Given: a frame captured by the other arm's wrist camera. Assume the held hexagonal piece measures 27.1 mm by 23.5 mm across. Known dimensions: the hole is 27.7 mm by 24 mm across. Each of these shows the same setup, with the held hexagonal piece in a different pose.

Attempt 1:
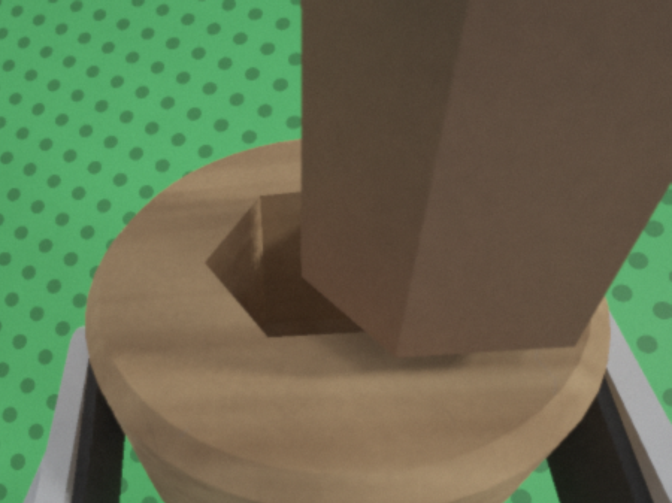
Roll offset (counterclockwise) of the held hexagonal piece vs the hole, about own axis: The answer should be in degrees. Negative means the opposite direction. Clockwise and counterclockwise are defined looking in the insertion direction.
0
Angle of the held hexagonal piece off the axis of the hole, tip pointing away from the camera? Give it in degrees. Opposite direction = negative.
-4
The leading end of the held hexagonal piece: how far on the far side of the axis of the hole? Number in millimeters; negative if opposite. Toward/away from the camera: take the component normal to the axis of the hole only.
-4
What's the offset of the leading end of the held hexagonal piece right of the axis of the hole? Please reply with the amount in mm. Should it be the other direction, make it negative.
12
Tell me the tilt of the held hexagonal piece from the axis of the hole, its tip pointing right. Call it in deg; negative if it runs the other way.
2
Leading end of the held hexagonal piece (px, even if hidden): [441, 269]
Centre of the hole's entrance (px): [324, 252]
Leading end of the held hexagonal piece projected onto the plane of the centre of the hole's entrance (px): [435, 288]
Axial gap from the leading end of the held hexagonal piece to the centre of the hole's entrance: 3 mm

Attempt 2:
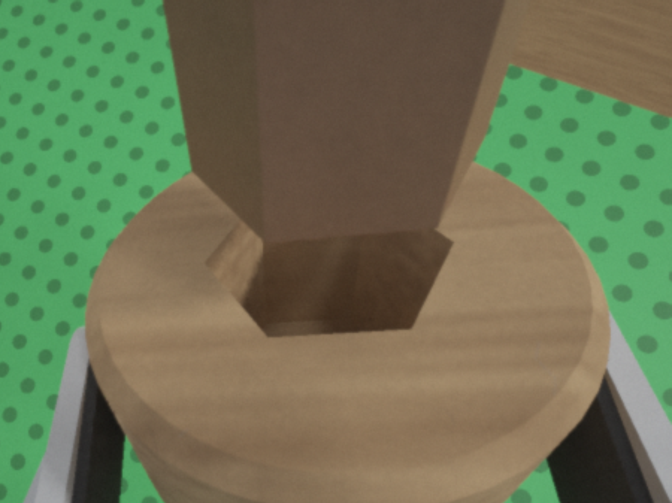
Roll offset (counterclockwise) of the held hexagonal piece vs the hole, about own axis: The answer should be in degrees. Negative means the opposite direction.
0
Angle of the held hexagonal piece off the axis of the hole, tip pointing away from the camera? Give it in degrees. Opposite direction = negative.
0
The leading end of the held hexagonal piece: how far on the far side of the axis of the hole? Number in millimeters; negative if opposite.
0
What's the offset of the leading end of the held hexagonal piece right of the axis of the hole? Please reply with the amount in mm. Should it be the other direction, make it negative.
0
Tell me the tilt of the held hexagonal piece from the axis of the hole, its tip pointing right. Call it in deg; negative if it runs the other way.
0
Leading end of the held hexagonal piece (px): [331, 162]
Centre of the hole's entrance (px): [324, 252]
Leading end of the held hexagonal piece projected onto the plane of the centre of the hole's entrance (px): [324, 251]
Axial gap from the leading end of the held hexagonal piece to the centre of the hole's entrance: 11 mm

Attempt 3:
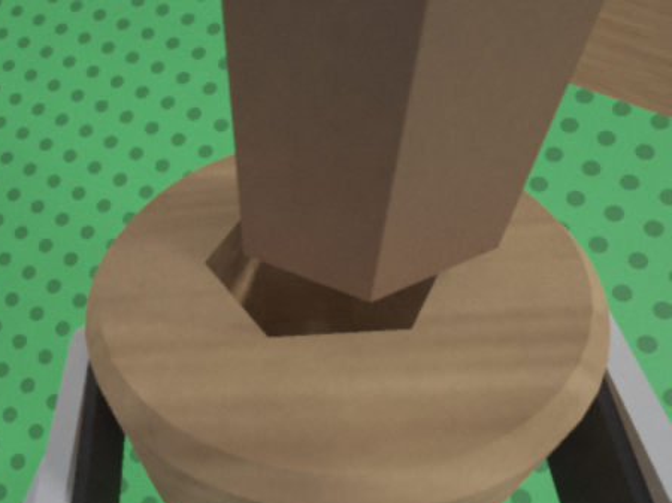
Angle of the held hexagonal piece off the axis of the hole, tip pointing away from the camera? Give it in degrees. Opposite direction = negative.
0
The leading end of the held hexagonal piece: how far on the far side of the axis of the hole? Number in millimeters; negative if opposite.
1
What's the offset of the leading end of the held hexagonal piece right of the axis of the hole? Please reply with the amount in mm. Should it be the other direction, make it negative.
3
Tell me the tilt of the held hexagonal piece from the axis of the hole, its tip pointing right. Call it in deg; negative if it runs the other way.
0
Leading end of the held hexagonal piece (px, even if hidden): [359, 213]
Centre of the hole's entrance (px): [324, 252]
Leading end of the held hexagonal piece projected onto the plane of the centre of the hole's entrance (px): [354, 247]
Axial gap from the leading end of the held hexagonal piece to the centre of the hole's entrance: 5 mm

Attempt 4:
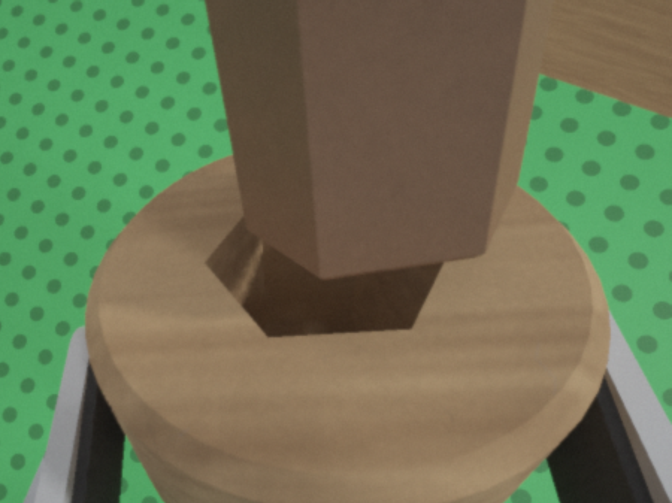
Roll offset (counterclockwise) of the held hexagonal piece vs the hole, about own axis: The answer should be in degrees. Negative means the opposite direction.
0
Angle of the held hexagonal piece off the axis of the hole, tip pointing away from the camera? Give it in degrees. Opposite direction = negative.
-9
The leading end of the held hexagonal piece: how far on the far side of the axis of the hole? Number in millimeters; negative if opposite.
1
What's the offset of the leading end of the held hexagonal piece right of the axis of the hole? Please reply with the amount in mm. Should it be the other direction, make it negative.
5
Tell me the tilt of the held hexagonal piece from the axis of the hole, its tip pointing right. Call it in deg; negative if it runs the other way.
8
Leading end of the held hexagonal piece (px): [374, 213]
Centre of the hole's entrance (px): [324, 252]
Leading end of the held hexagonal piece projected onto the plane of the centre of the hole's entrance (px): [369, 246]
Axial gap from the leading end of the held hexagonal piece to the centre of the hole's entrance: 5 mm

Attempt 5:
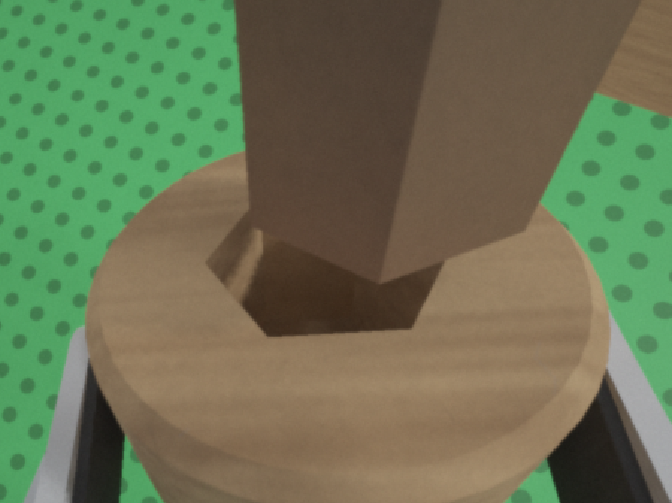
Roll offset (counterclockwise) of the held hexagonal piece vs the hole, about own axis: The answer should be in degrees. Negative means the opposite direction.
21
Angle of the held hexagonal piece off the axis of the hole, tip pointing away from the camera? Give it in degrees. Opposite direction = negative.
2
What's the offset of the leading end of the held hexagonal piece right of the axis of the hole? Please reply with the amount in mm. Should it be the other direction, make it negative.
5
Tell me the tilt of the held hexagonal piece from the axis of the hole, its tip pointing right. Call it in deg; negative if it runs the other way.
0
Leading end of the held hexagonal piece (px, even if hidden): [378, 188]
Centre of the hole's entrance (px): [324, 252]
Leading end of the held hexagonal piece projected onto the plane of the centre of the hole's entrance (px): [367, 250]
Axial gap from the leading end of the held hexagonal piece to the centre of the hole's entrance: 8 mm

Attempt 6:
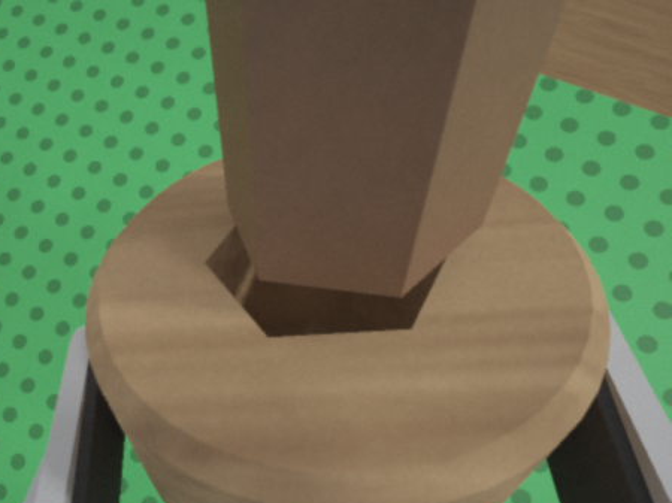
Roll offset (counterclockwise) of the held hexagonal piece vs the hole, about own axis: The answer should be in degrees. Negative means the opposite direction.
-16
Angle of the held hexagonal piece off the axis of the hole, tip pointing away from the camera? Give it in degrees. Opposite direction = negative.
-1
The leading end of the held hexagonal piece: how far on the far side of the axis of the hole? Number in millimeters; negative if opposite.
2
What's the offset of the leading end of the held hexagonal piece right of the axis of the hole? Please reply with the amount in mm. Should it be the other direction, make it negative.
2
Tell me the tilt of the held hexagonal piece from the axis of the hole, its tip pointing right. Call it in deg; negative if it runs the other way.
0
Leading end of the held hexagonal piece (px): [344, 219]
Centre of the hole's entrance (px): [324, 252]
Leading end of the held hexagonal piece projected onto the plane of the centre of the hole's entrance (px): [342, 239]
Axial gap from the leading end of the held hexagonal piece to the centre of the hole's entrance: 3 mm

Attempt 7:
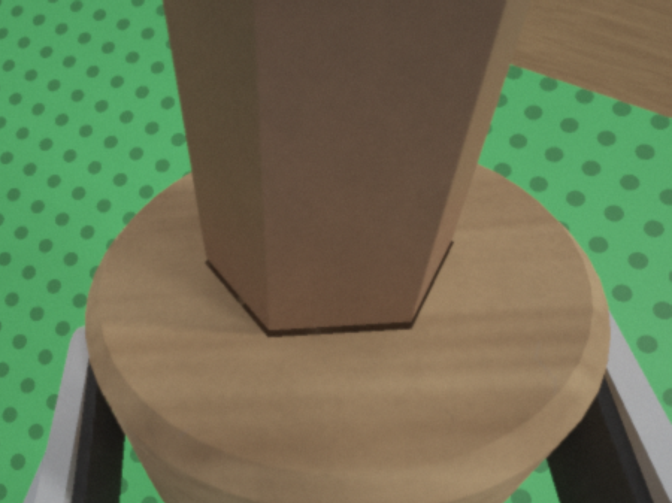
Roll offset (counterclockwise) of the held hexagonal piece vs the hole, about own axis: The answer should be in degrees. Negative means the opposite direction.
0
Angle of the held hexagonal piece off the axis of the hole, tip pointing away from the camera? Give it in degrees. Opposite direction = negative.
0
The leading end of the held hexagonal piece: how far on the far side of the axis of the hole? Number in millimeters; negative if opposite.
0
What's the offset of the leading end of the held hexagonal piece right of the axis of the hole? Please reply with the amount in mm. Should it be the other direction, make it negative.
0
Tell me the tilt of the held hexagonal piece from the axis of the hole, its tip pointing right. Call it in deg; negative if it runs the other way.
0
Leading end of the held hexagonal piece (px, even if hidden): [324, 251]
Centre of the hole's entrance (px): [324, 252]
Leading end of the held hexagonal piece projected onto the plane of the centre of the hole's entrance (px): [324, 252]
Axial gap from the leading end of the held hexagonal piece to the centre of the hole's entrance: 0 mm

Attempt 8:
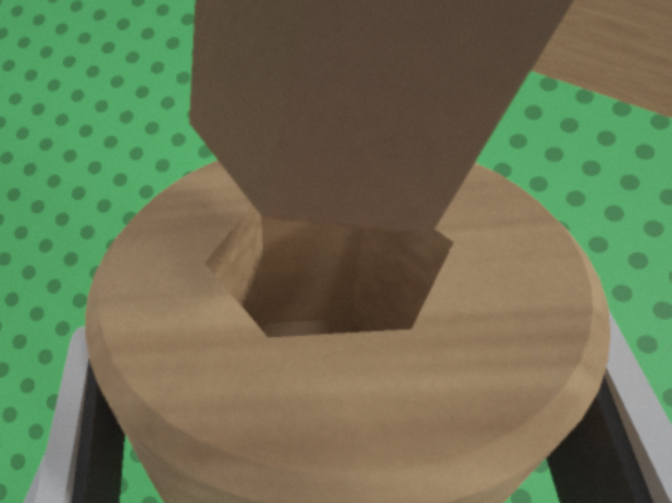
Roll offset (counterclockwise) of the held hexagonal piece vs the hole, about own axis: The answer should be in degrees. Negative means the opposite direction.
-2
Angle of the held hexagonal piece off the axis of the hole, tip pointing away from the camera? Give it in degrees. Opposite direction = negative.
2
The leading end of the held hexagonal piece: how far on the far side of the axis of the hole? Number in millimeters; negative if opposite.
0
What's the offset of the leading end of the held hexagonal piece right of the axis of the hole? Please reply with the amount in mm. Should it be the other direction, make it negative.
0
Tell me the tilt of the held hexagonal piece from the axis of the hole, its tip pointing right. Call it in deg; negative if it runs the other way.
-12
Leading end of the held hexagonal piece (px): [333, 144]
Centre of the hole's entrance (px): [324, 252]
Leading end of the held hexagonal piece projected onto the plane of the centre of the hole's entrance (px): [324, 252]
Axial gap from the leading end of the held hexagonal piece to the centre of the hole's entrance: 13 mm
